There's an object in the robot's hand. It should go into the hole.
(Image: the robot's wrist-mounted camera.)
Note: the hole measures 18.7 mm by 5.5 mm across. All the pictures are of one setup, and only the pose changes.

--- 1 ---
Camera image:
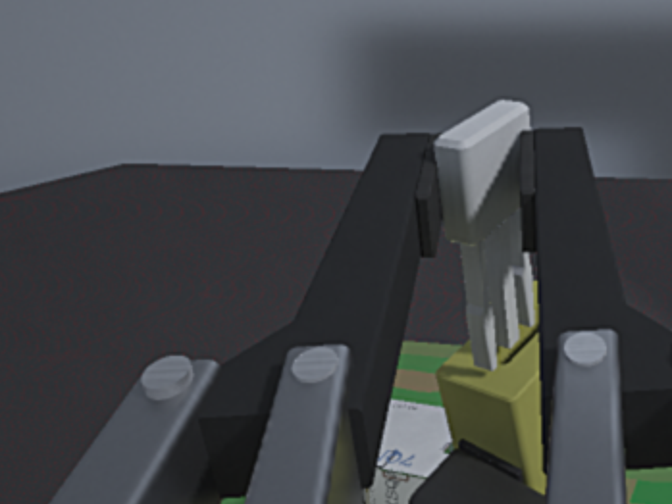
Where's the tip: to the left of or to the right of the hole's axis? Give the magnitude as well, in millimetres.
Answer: 3.8 mm left
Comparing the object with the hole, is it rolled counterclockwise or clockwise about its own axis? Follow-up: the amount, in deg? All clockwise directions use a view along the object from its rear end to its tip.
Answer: 6° counterclockwise
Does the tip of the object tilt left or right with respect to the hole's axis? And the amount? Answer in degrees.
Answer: 5° left

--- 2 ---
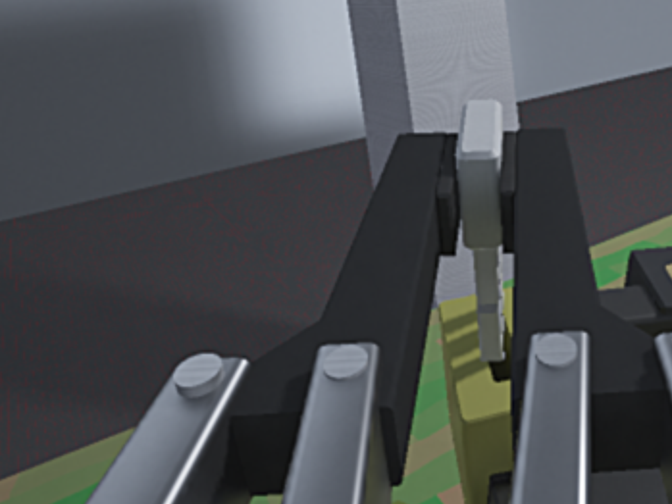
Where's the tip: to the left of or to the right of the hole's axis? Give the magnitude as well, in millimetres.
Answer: 0.9 mm left
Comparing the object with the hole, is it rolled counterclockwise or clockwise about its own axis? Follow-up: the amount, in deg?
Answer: 12° clockwise
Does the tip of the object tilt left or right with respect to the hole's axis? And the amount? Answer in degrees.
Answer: 0°

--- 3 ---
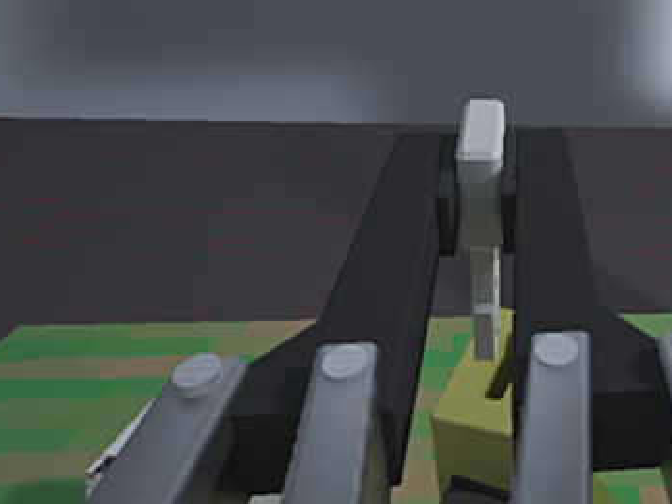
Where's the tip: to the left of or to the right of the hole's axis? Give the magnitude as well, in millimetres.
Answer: 3.1 mm left
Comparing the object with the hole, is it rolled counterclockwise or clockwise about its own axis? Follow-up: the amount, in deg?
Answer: 18° counterclockwise
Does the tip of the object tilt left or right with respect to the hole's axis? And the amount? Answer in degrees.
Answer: 2° left

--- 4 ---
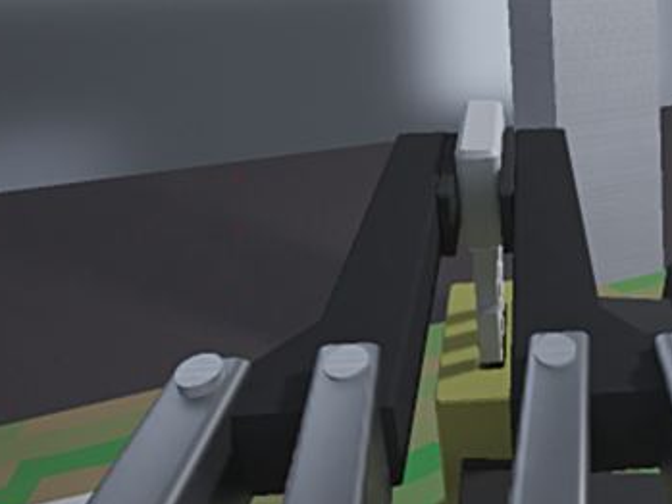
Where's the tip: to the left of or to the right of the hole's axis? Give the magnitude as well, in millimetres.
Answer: 0.0 mm
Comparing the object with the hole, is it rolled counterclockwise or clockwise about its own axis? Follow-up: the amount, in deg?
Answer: 0°
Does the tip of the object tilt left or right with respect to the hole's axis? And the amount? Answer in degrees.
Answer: 0°
